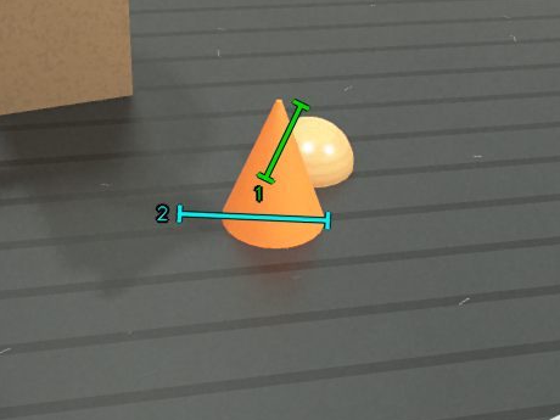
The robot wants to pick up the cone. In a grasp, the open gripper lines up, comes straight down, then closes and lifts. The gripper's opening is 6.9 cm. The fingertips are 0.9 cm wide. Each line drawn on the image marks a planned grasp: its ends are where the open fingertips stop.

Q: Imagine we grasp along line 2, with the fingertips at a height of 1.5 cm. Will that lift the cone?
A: No
